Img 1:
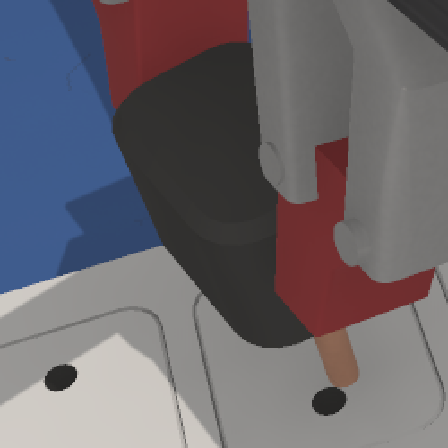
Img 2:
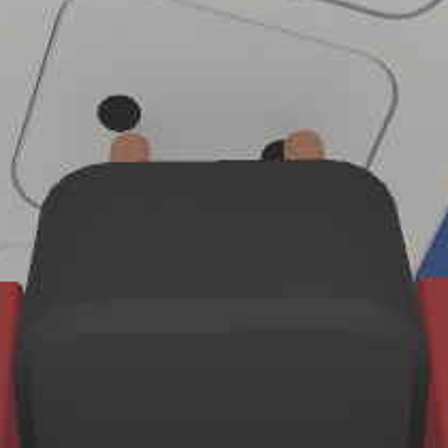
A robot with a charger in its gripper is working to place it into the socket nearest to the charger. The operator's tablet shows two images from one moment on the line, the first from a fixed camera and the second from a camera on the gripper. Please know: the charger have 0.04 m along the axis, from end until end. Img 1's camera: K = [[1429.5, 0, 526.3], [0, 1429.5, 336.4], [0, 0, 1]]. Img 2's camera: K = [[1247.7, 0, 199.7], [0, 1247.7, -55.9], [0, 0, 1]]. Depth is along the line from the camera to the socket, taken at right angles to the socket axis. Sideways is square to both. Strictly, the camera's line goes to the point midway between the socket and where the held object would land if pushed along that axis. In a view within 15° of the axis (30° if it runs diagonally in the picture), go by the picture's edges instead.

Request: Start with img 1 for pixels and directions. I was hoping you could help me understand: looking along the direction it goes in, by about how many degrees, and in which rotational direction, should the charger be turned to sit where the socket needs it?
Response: 19° clockwise
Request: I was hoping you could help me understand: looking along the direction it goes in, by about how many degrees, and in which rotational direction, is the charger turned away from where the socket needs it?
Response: 19° counterclockwise
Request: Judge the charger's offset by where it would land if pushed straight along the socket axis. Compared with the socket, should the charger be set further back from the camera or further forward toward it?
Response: Further forward
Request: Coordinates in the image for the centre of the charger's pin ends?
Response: (309, 336)
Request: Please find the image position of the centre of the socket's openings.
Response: (314, 350)
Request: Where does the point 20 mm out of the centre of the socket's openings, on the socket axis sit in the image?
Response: (279, 256)
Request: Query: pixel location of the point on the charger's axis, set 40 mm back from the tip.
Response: (234, 127)
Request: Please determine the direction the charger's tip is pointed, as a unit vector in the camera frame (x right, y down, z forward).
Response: [0.11, 0.62, 0.77]
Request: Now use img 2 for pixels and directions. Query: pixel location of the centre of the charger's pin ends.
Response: (216, 145)
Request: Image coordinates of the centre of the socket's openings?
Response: (201, 135)
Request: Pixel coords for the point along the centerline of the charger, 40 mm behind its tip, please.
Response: (221, 425)
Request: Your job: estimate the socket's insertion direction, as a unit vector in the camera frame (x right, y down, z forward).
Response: [0.00, -0.42, 0.91]
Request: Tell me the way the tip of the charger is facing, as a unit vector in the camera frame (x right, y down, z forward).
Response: [0.00, -0.42, 0.91]
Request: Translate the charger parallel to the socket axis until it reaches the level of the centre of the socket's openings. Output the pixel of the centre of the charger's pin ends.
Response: (216, 139)
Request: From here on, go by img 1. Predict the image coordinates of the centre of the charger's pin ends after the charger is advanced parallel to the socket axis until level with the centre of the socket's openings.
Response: (311, 341)
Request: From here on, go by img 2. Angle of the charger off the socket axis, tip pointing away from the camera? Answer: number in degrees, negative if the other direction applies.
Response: 0
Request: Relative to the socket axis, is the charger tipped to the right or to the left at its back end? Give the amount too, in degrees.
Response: 0°
